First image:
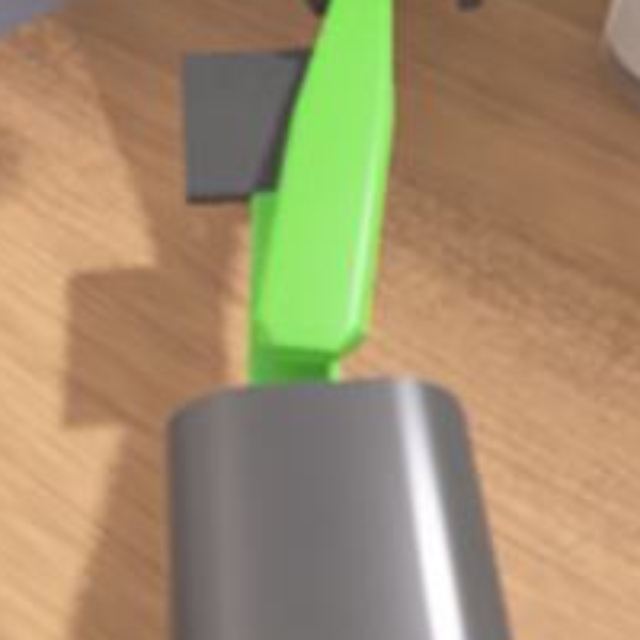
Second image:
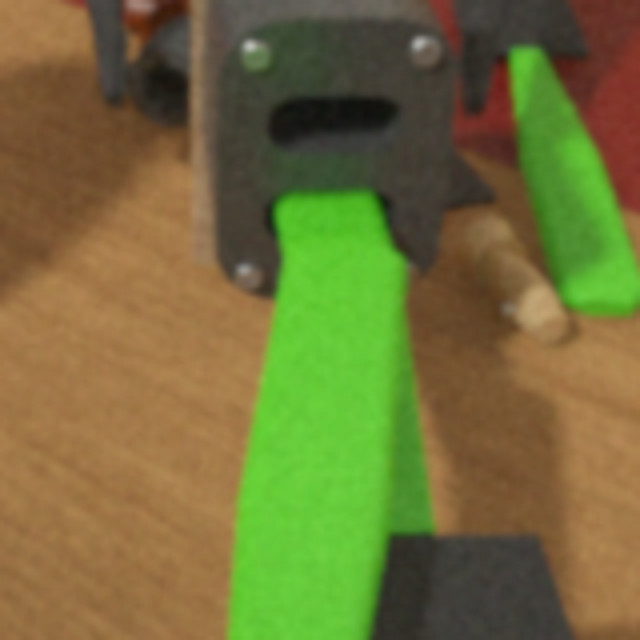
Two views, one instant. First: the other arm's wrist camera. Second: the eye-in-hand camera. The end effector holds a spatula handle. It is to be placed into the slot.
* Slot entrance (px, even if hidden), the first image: [313, 472]
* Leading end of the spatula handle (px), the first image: [304, 354]
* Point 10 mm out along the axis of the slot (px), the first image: [306, 407]
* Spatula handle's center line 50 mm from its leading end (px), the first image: [341, 124]
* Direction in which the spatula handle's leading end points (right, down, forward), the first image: [-0.13, 0.84, -0.53]
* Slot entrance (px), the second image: [334, 124]
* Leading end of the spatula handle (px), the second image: [347, 246]
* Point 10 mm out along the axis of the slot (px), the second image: [344, 158]
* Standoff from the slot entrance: 24 mm
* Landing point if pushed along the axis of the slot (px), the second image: [325, 158]
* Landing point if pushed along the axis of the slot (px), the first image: [320, 497]
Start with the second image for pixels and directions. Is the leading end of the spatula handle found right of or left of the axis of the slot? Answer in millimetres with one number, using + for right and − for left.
-3
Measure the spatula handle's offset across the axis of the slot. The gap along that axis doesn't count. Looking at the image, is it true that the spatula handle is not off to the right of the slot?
Yes
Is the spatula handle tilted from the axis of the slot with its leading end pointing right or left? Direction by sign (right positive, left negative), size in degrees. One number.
+12
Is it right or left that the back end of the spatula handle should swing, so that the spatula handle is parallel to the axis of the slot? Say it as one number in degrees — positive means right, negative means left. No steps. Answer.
+12
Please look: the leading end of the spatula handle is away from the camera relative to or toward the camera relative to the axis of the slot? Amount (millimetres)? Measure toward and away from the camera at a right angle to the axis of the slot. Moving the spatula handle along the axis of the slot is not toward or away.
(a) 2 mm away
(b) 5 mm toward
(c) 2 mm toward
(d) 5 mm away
d
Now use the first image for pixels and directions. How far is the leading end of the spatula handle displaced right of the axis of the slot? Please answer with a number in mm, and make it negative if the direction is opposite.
0
